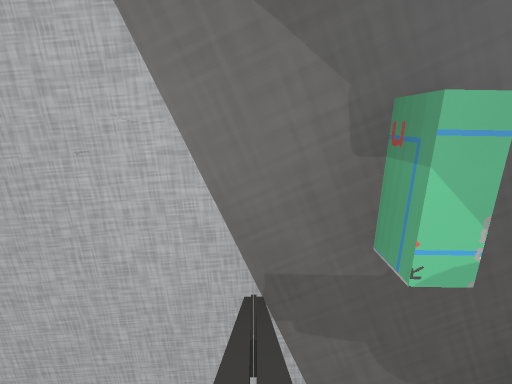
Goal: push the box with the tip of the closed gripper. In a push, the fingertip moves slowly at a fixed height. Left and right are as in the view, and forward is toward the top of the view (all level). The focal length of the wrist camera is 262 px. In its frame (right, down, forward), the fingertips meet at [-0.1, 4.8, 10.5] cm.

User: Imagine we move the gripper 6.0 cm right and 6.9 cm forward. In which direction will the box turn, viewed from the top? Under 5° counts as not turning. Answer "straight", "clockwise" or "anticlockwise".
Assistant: clockwise

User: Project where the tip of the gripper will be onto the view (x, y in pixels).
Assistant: [432, 134]
